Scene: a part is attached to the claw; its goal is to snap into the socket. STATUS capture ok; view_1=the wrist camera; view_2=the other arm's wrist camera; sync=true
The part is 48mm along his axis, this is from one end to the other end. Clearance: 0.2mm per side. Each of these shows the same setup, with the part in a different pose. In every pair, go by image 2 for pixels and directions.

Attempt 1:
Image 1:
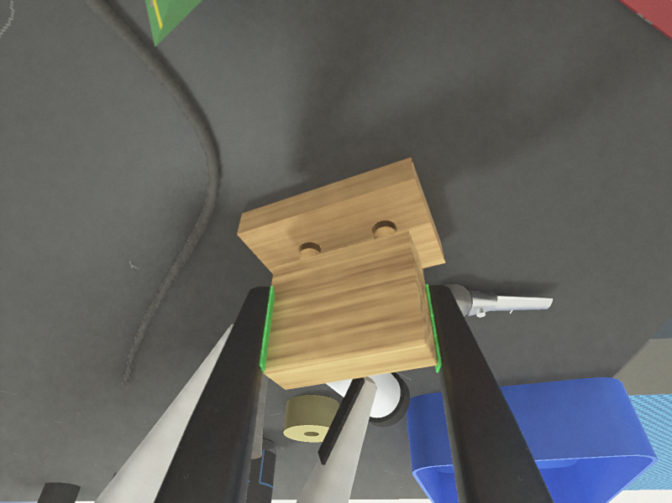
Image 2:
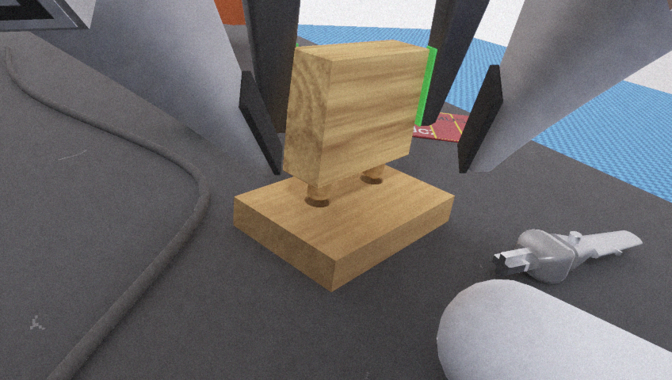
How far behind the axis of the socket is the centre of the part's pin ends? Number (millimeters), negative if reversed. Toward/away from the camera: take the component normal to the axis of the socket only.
0

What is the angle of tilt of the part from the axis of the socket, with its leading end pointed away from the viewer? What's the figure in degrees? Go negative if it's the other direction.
0

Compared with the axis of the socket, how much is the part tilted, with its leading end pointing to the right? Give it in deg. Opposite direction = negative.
0

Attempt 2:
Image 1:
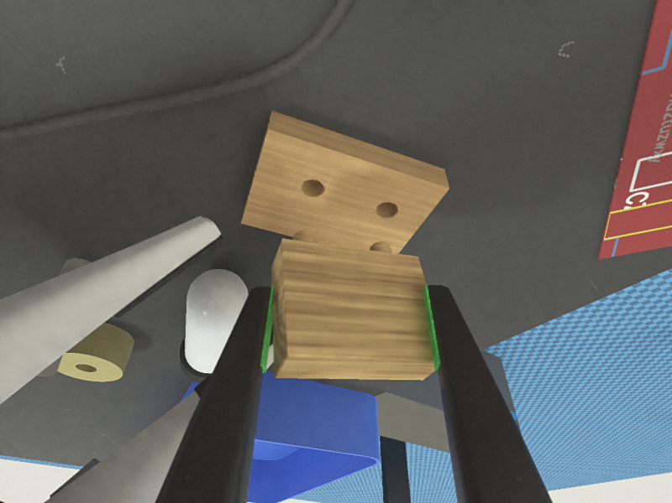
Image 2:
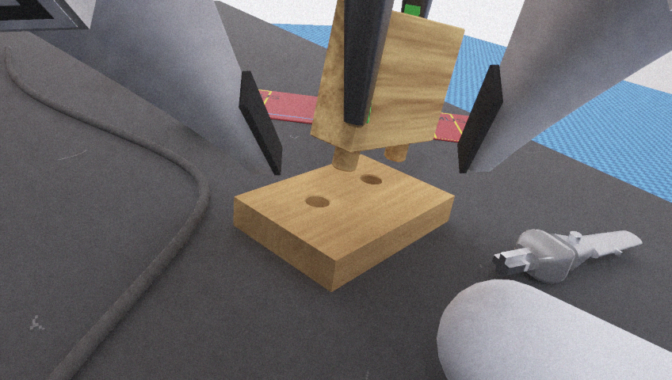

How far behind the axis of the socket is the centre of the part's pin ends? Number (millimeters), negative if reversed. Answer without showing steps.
-5

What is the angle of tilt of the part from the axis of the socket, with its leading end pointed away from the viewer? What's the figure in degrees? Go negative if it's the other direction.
-6

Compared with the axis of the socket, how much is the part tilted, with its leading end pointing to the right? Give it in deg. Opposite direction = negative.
-5

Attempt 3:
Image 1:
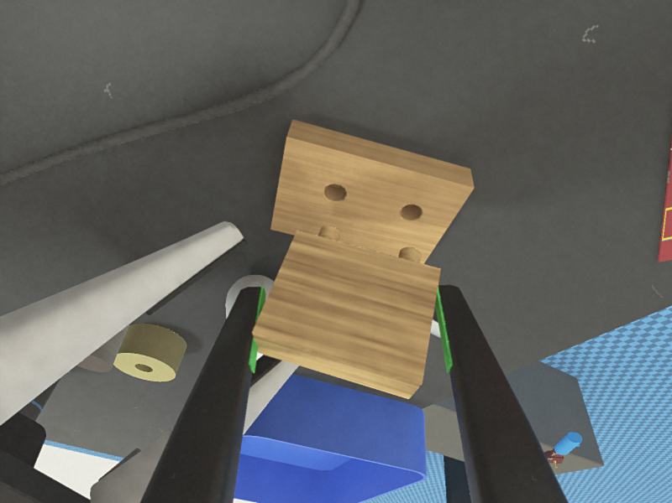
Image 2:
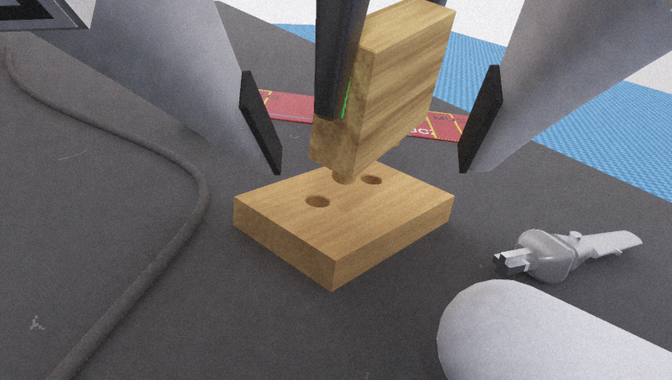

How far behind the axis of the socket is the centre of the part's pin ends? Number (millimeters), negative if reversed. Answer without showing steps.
-2

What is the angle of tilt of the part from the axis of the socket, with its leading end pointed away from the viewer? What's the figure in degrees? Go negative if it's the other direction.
12

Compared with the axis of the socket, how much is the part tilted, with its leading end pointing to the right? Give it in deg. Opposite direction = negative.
-2

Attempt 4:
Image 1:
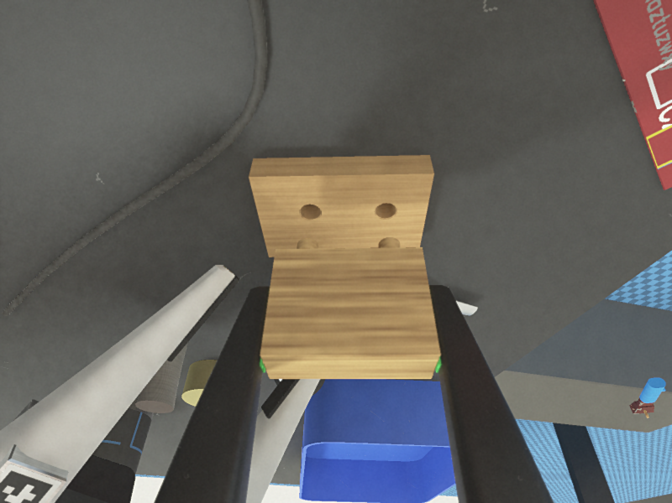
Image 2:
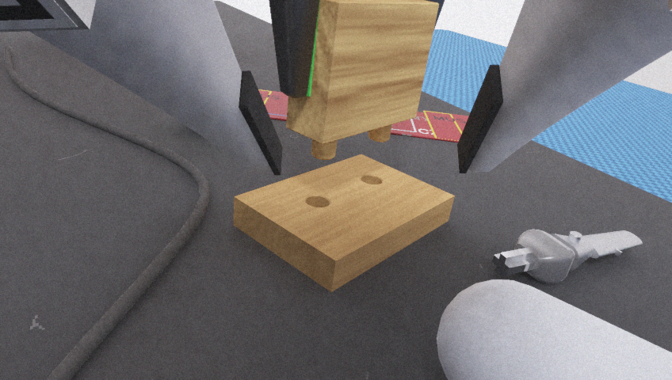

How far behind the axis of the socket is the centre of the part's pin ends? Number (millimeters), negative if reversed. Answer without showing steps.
0

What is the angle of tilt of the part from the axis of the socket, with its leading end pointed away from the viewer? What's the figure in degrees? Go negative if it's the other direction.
0

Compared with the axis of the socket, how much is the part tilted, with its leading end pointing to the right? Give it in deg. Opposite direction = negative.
0
